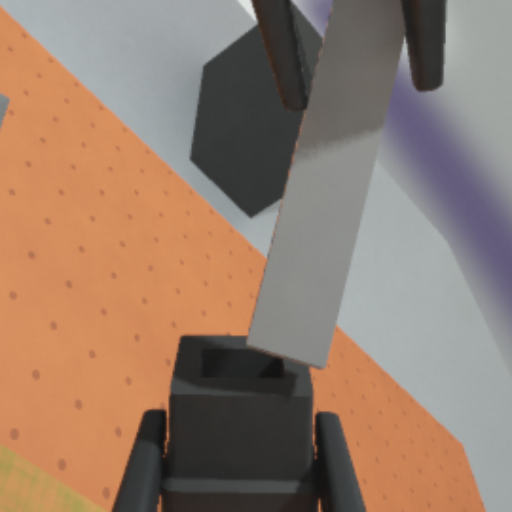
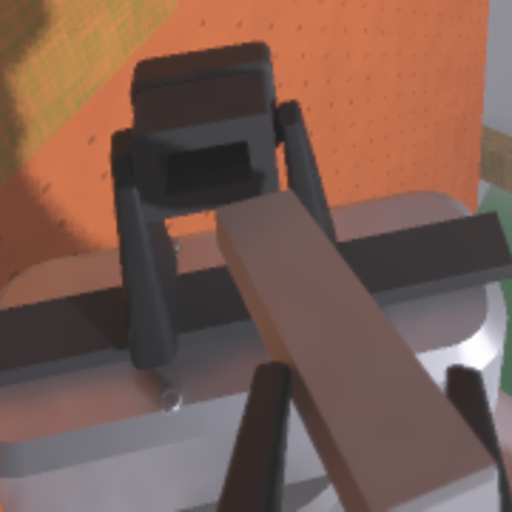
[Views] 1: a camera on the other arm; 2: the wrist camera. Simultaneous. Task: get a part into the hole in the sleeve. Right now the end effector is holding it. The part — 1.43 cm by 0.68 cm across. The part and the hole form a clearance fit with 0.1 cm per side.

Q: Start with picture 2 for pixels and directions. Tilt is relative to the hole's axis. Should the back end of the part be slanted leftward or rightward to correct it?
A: It should be slanted leftward.

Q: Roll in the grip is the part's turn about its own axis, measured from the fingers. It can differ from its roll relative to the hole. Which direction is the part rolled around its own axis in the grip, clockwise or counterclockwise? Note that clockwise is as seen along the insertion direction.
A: Counterclockwise

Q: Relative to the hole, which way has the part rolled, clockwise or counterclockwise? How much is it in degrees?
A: Clockwise, 5°

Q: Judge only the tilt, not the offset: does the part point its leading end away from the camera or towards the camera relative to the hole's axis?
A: Away

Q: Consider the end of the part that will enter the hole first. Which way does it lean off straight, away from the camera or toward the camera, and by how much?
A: Away from the camera, 12°

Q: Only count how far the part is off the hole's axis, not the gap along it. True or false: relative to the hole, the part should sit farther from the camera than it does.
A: False

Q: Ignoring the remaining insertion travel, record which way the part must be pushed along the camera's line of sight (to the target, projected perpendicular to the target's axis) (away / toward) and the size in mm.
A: Toward, 6.0 mm

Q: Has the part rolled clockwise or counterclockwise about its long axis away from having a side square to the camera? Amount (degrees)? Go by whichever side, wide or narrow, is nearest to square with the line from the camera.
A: Clockwise, 25°

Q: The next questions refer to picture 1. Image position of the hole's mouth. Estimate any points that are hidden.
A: (241, 362)

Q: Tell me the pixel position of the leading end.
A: (284, 353)

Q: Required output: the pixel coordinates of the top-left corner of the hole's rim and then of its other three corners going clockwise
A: (201, 348), (282, 349), (285, 378), (198, 376)

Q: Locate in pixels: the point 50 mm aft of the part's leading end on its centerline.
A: (350, 87)

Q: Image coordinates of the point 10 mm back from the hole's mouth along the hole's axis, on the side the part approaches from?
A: (242, 313)

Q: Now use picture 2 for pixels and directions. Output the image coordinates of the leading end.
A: (253, 214)

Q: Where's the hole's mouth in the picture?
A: (206, 168)

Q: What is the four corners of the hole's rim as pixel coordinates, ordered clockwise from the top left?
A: (159, 155), (247, 140), (253, 180), (165, 196)

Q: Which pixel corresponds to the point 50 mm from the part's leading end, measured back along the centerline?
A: (355, 383)

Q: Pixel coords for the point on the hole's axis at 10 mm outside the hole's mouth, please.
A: (206, 203)

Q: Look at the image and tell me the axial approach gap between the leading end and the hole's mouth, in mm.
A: 6.4 mm

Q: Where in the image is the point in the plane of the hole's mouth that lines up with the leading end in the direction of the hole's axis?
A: (251, 191)

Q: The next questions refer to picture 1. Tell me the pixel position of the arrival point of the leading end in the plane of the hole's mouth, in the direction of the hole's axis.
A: (283, 386)
